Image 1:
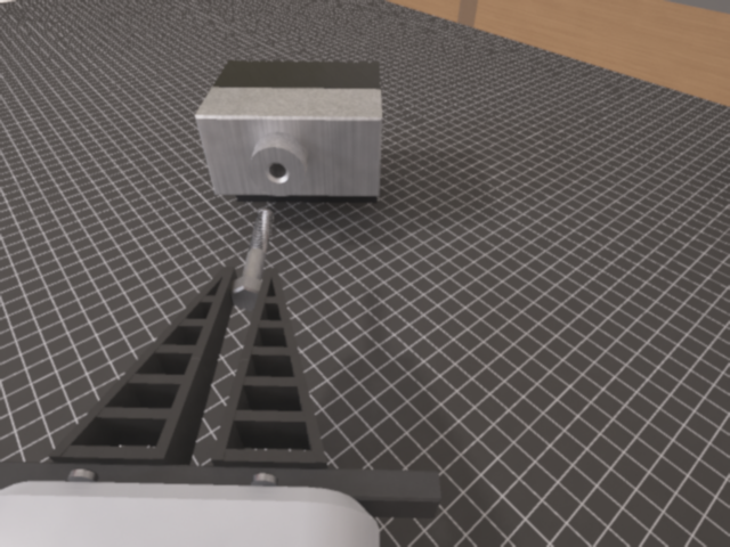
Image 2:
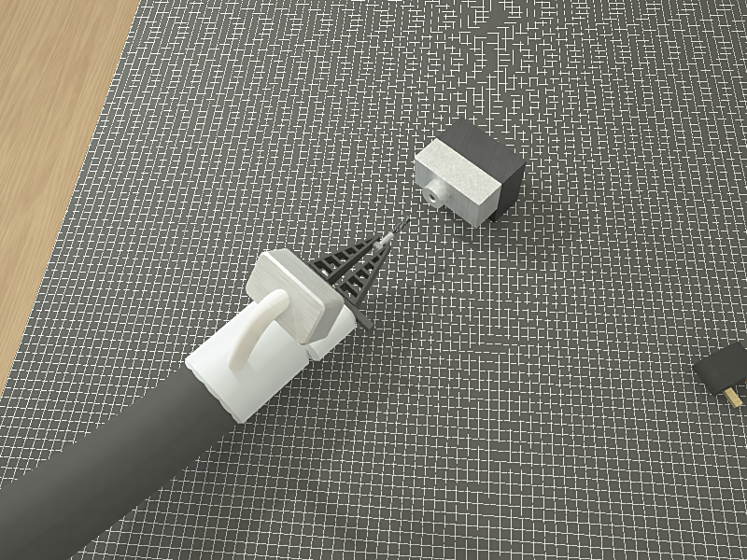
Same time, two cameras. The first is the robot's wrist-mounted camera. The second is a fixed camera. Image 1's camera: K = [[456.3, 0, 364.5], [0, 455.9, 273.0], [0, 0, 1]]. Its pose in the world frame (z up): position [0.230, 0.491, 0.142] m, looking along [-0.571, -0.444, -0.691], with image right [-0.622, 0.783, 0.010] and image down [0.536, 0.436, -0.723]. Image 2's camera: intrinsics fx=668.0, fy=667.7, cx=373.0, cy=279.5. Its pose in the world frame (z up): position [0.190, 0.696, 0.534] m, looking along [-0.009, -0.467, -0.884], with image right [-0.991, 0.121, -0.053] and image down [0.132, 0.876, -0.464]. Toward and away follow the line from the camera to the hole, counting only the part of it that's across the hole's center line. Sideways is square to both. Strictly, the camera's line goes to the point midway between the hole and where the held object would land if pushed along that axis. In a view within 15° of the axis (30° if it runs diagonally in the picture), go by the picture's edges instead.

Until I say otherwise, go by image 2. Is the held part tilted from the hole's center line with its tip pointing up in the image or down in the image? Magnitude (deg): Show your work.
Tip at [408, 218]
30 mm back along its center line: [385, 240]
If it were straight, that would be at [384, 240]
The difference has a component of 0.7 px down in the image
At about 1.17 px/mm, that's 0.7 / 1.17 = 0.6 mm
Its rear end leans asin(0.6 / 30) = 1° that way, so its tip points up in the image
So: Up, 1°
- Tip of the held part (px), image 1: [265, 215]
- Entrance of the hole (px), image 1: [277, 172]
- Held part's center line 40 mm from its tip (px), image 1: [247, 295]
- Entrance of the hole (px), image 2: [431, 198]
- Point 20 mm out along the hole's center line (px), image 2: [415, 212]
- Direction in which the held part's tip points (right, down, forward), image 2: [0.68, -0.66, 0.31]
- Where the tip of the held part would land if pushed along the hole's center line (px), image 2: [431, 198]
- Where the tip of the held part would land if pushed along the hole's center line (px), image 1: [277, 172]
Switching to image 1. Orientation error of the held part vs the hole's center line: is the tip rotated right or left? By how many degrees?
Left, 1°
